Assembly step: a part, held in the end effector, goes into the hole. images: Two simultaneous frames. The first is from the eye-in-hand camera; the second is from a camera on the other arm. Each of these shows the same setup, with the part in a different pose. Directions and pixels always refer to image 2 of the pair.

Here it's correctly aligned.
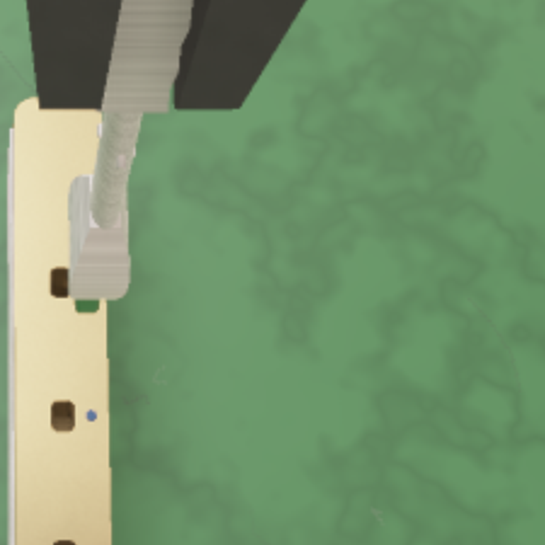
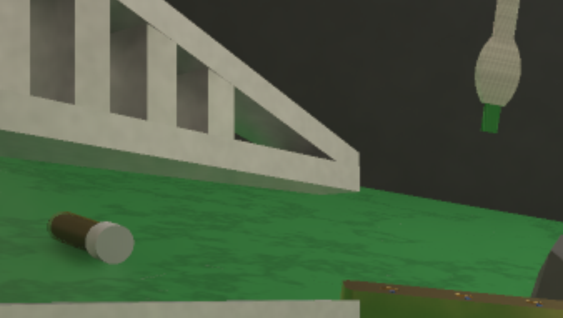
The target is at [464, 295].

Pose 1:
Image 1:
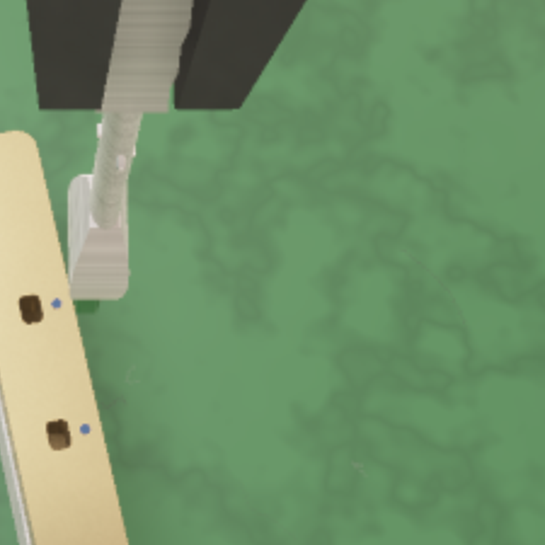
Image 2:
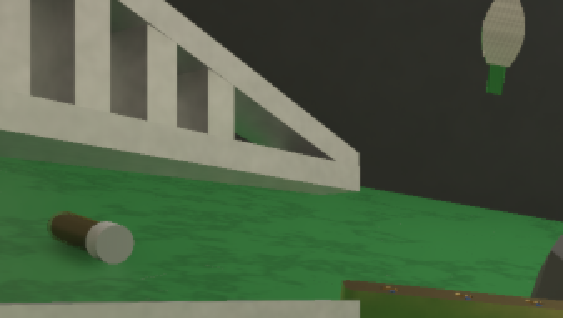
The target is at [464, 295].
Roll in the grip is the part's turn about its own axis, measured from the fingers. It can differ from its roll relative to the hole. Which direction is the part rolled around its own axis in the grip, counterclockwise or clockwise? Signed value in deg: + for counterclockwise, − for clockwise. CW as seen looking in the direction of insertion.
0
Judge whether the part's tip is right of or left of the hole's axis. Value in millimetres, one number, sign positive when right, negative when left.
-0.2
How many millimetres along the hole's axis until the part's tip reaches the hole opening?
66.3 mm

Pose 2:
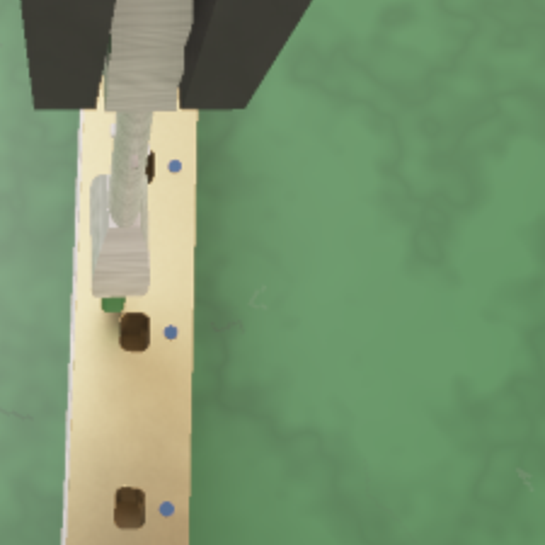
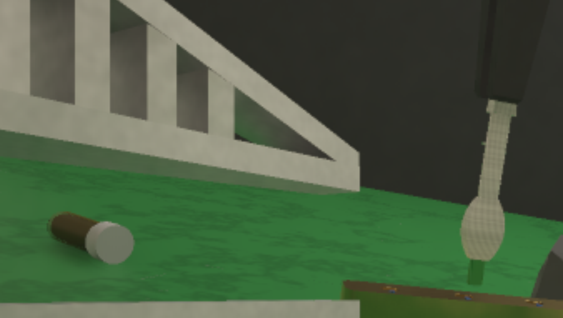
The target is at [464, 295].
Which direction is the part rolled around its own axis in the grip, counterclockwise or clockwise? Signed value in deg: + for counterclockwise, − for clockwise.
0
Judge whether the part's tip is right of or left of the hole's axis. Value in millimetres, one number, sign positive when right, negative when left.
2.7
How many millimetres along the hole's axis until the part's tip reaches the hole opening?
3.6 mm

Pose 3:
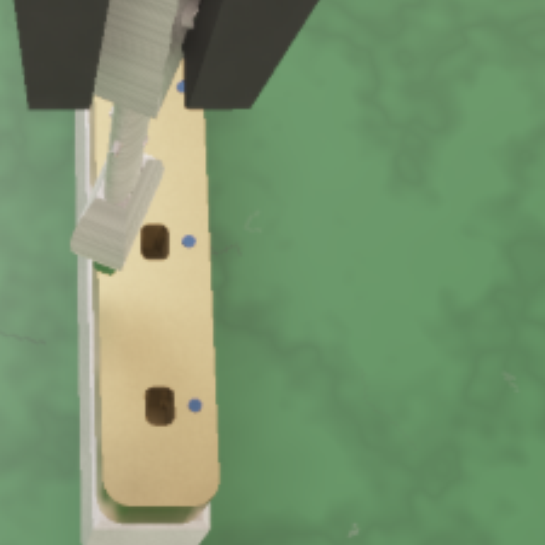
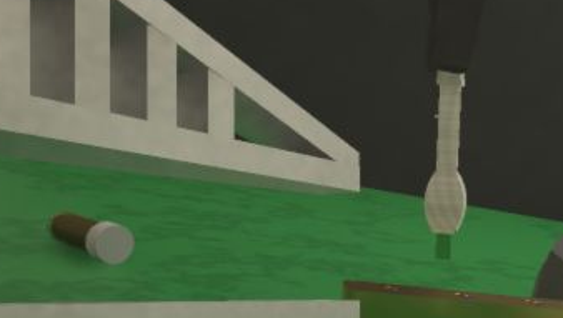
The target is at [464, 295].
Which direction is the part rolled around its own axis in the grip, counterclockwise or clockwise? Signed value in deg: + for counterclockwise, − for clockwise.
-23
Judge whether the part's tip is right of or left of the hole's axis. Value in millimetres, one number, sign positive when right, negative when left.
-8.7
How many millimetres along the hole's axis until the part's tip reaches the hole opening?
10.4 mm

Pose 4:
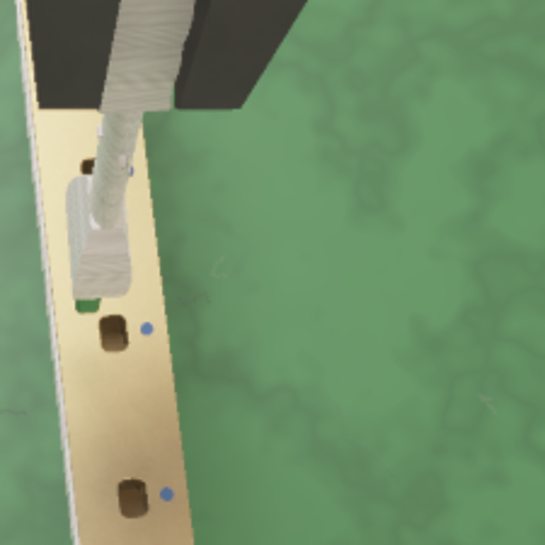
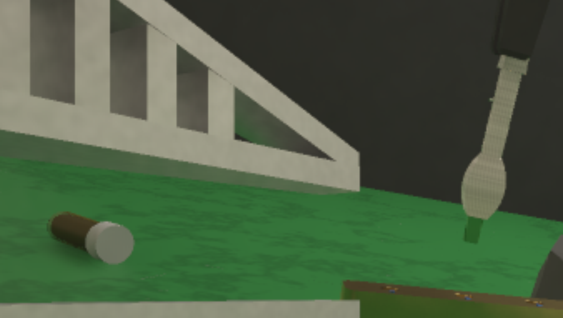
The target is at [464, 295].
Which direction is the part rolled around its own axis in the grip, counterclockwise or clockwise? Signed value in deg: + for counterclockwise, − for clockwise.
3
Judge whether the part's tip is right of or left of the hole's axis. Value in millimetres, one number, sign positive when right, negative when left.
-0.7
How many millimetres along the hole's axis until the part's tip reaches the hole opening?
17.6 mm
